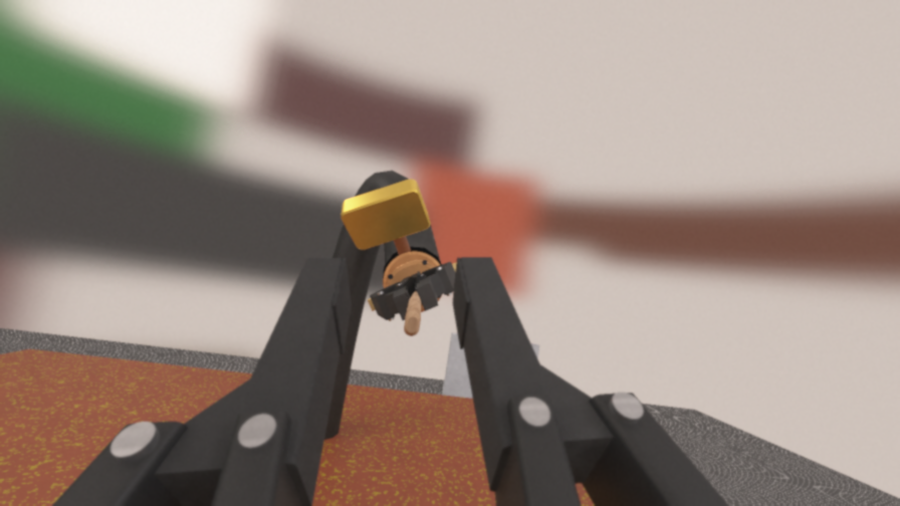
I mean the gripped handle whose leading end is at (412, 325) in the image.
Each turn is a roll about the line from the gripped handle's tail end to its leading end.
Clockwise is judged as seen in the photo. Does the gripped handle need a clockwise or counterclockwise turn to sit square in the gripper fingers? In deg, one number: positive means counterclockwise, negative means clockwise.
31.7
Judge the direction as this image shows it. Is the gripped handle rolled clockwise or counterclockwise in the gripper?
clockwise
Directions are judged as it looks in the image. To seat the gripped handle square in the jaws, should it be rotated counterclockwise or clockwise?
counterclockwise
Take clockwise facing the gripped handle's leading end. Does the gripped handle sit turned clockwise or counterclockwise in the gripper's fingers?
clockwise
